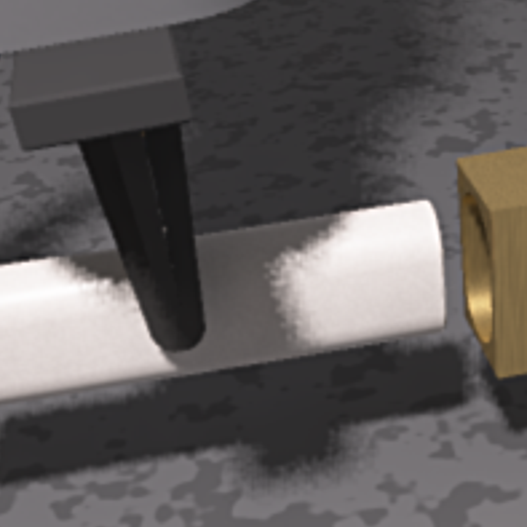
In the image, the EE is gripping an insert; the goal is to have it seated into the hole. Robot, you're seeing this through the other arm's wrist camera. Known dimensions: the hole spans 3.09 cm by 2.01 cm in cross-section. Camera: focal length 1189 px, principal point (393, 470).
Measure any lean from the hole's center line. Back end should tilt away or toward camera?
toward
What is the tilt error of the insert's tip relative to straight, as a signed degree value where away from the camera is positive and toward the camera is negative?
-1.9°
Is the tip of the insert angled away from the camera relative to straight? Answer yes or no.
no
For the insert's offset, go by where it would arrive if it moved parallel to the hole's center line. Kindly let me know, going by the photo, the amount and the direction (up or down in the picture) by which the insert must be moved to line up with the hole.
Down, 2 mm
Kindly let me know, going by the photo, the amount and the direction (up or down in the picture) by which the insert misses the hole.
Up, 2 mm
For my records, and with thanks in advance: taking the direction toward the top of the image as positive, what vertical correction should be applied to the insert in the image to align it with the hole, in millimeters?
-2 mm
